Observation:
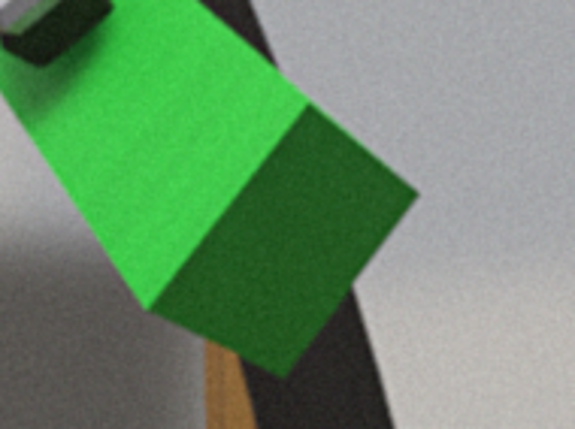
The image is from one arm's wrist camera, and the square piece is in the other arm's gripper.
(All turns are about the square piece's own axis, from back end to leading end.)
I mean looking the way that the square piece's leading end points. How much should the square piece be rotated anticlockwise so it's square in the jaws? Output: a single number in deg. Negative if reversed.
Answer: -1

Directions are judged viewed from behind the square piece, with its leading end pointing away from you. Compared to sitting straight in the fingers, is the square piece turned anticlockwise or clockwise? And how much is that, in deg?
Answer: 1° anticlockwise
